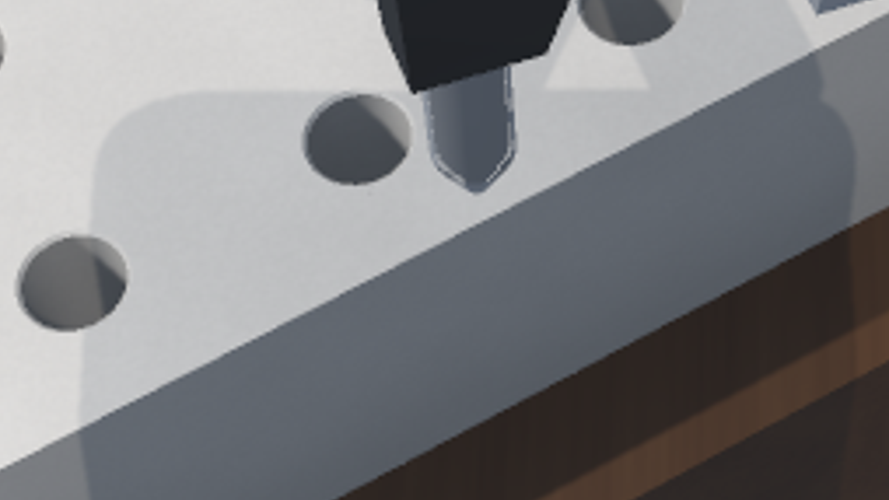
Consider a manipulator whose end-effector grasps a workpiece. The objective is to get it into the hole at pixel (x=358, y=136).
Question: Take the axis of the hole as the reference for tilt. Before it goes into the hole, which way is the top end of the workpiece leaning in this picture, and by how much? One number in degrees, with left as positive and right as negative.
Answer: -3°
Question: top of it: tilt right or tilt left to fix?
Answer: left
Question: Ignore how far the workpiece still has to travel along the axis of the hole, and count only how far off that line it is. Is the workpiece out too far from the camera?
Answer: No
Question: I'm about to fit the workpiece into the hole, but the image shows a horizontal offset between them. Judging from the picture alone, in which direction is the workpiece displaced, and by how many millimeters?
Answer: Right, 10.0 mm.
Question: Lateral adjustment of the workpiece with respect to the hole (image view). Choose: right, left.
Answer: Left
